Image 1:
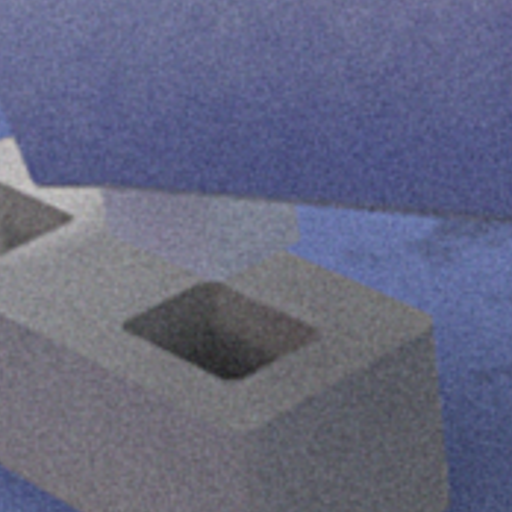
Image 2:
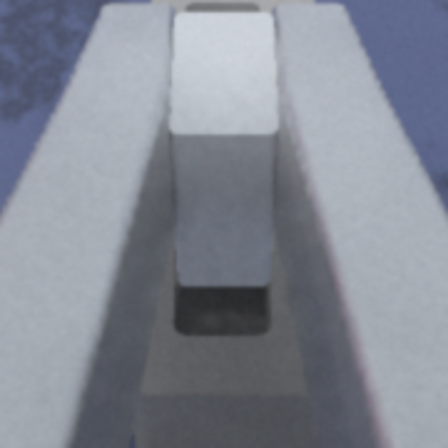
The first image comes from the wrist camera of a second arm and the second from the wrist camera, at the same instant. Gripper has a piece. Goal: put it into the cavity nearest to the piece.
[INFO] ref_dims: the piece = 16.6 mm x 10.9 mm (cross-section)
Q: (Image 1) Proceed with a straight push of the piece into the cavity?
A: Yes. It's lined up and straight, so slide it straight in.
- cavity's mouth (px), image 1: (220, 329)
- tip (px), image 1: (204, 235)
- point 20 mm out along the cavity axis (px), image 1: (188, 140)
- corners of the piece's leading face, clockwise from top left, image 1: (104, 232), (192, 190), (305, 238), (217, 284)
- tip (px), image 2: (224, 225)
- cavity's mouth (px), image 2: (222, 270)
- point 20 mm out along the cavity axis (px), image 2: (222, 180)
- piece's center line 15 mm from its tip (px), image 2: (224, 151)
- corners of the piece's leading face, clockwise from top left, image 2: (181, 169), (266, 169), (270, 286), (177, 286)
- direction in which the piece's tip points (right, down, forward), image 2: [0.00, 0.73, 0.68]
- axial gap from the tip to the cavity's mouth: 10.1 mm
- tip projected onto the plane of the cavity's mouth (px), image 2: (223, 268)
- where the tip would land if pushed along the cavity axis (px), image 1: (219, 327)
